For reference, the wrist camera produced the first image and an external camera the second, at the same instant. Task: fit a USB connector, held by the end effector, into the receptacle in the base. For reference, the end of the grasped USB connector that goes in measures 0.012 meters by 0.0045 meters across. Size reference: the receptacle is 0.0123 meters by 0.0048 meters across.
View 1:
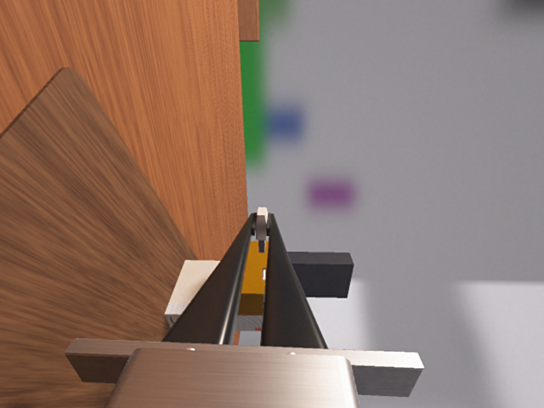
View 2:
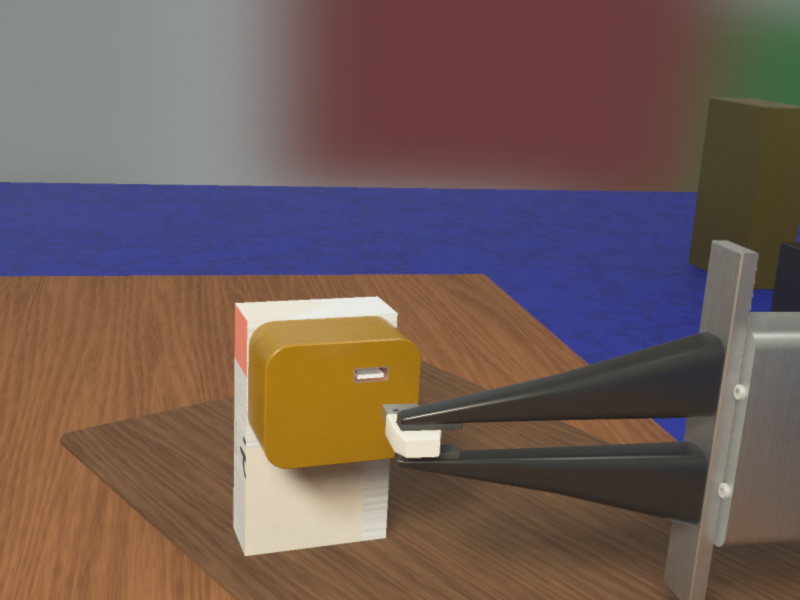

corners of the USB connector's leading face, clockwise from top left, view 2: [382, 404], [417, 403], [416, 416], [381, 417]
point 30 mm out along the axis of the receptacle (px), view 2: [399, 405]
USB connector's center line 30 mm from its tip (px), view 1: [261, 213]
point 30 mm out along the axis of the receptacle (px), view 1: [264, 247]
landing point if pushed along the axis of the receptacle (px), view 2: [371, 379]
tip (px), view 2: [399, 410]
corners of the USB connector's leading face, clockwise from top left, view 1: [259, 242], [265, 242], [264, 253], [258, 252]
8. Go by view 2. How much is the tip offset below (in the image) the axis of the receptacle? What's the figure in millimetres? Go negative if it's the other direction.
1.8
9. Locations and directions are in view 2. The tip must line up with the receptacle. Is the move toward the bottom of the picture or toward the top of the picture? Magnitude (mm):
up, 1.8 mm
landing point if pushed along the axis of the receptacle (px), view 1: [263, 273]
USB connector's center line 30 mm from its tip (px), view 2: [421, 446]
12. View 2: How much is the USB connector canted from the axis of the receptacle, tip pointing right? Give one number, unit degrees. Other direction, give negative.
7
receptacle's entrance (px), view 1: [265, 273]
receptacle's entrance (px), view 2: [371, 374]
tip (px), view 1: [262, 247]
